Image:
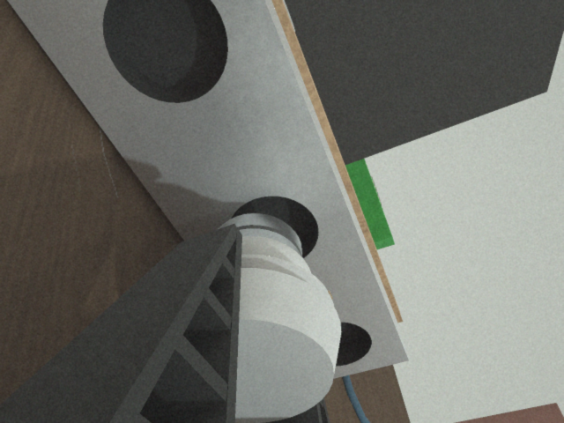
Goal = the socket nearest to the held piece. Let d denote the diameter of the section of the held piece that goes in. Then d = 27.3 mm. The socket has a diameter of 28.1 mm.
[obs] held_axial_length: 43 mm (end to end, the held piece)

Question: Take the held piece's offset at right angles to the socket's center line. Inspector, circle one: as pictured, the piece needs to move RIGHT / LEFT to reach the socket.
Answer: Right
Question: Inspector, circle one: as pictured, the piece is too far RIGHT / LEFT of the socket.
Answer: Left
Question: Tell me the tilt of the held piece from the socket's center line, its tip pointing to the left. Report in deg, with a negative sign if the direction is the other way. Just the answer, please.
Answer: 0.1
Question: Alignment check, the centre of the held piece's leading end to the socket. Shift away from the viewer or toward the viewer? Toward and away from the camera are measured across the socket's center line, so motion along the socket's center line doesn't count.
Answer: toward
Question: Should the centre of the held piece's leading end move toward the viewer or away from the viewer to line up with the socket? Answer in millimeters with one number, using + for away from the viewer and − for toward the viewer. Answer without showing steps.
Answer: -1.8
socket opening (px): (273, 234)
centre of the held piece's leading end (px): (256, 248)
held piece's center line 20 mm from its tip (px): (252, 298)
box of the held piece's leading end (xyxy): [213, 213, 299, 279]
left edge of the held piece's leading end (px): (213, 246)
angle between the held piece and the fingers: 1.2°
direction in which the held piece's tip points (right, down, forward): [0.00, -0.56, 0.83]
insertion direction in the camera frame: [0.00, -0.58, 0.82]
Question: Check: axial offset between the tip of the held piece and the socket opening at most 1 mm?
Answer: no
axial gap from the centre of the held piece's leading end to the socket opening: 5.2 mm
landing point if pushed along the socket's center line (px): (257, 237)
